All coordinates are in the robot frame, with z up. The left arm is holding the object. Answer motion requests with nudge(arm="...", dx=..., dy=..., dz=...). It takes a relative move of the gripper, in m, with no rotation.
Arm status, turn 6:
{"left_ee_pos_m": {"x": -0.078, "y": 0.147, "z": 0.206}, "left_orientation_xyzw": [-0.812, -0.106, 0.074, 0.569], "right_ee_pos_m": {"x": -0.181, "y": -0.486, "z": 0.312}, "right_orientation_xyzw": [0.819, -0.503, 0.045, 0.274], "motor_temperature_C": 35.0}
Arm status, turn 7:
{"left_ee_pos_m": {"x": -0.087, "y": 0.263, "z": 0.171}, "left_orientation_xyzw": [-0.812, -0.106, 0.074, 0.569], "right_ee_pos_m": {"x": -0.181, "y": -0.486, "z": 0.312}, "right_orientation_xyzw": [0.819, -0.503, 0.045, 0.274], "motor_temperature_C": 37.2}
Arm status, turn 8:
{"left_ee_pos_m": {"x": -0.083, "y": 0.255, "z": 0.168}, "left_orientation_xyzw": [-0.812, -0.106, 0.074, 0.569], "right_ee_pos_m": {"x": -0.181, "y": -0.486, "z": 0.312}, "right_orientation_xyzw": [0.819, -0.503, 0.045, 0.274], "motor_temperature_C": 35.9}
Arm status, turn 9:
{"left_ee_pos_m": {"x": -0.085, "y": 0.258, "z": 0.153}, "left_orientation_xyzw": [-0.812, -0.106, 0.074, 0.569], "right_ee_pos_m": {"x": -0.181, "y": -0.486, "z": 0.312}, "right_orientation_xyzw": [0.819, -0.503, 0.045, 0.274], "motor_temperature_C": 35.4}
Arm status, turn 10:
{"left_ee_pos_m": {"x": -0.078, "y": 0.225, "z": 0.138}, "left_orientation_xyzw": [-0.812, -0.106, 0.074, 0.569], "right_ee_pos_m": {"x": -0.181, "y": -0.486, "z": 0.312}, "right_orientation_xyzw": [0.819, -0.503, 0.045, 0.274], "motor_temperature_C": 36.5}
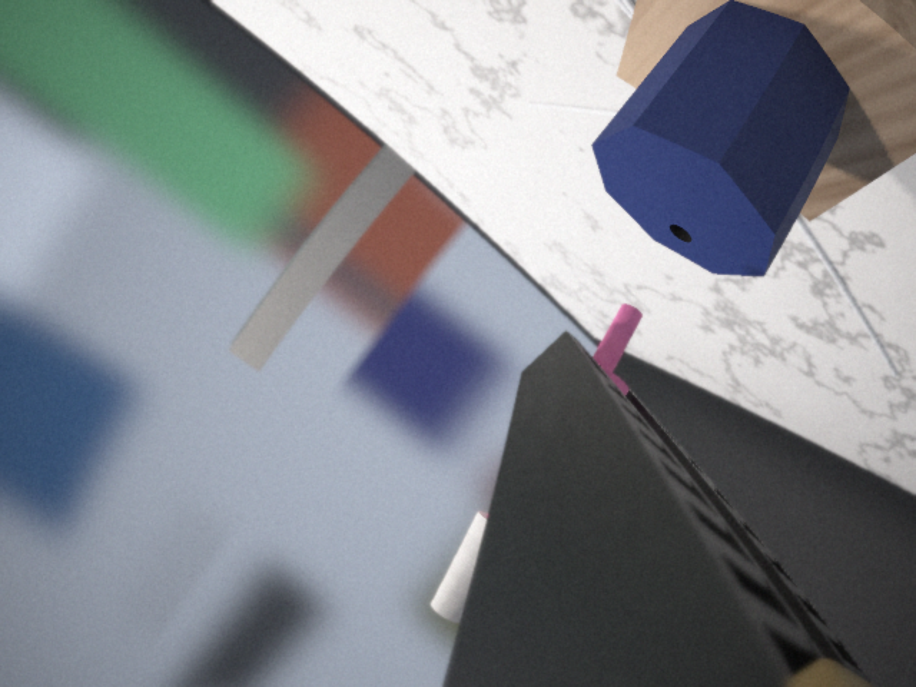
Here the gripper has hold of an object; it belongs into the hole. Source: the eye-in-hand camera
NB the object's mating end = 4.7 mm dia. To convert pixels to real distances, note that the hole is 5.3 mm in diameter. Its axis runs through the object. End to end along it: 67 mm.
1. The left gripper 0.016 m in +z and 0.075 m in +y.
nudge(arm="left", dx=0.000, dy=0.075, dz=0.016)

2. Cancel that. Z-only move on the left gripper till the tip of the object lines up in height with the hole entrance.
nudge(arm="left", dx=0.000, dy=0.000, dz=-0.019)

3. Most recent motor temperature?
36.5 C

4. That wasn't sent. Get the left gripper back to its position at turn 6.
nudge(arm="left", dx=0.000, dy=-0.078, dz=0.068)
